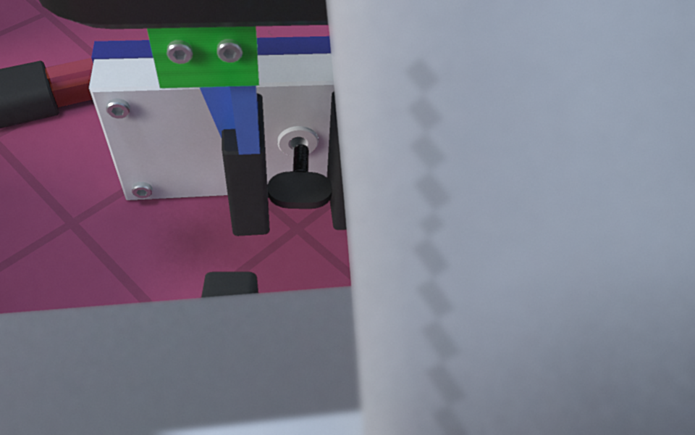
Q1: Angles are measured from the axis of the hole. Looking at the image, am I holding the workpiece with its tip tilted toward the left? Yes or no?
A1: No
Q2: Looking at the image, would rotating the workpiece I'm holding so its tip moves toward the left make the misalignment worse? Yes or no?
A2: No
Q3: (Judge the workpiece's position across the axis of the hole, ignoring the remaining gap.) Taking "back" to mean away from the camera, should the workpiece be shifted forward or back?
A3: back
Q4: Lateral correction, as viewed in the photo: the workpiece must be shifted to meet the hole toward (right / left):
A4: Left
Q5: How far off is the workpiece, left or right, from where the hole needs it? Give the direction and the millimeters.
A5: 1 mm right
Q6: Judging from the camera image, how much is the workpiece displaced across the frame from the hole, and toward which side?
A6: 1 mm toward the right
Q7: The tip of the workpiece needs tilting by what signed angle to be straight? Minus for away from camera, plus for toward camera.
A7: +7.6°
